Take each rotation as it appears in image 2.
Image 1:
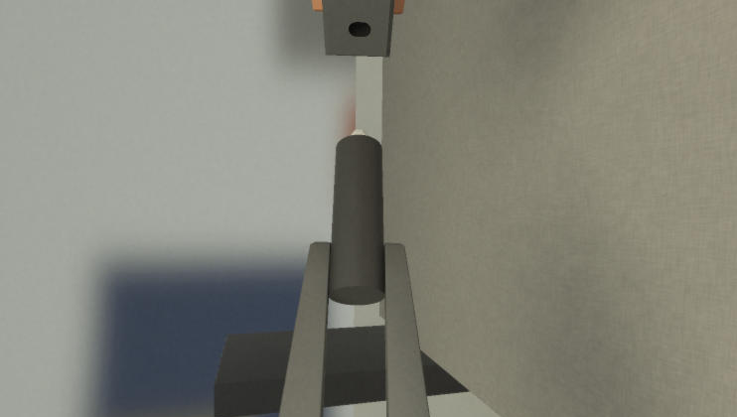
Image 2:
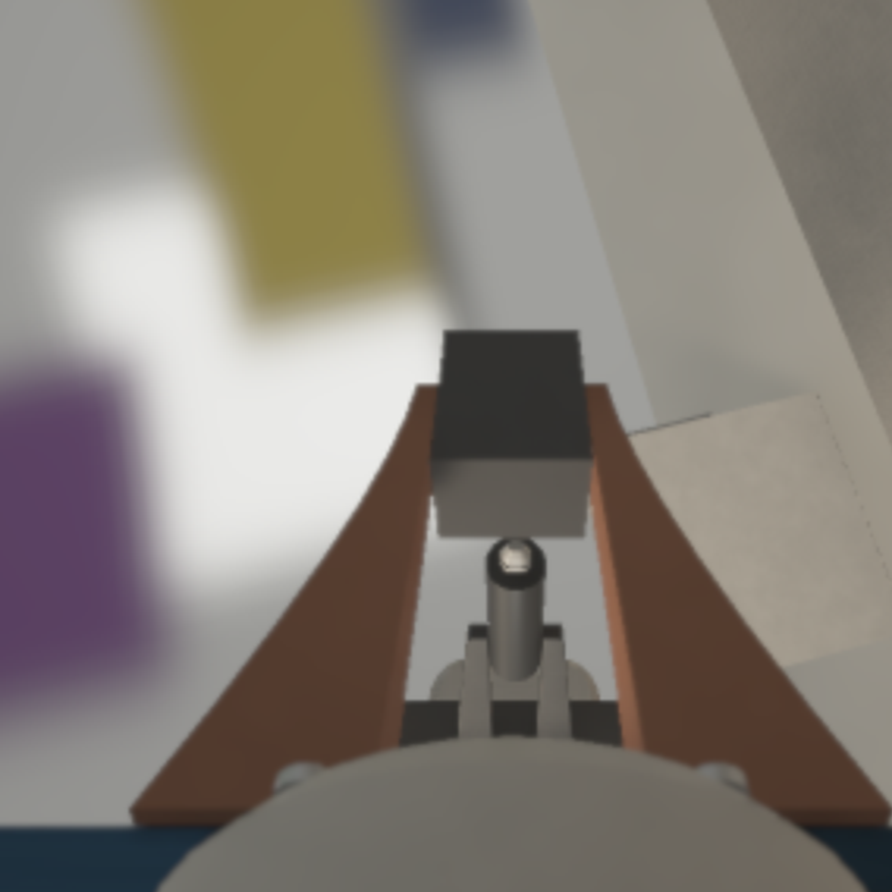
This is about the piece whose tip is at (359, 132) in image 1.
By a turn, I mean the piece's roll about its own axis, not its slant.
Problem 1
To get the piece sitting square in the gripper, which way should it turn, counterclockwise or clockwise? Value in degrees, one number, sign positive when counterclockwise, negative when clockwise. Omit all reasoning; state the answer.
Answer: 0
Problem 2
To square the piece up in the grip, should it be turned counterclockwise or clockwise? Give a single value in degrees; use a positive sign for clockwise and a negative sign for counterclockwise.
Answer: 0
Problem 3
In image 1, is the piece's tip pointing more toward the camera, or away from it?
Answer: away
